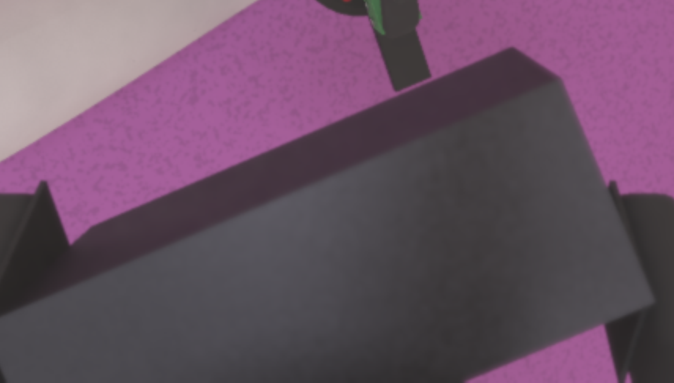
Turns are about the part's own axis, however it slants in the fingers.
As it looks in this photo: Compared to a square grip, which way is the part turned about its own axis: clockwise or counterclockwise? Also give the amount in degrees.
23° counterclockwise
